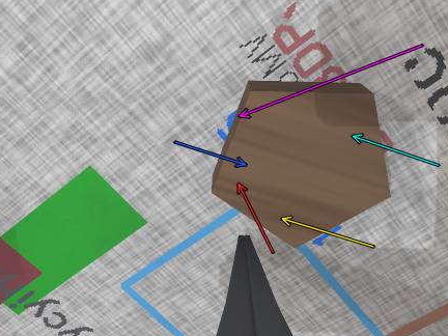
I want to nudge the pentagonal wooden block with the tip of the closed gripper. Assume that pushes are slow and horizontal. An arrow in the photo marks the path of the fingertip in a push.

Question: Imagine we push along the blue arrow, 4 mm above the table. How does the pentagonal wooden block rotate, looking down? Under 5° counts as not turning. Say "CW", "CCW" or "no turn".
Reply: CCW
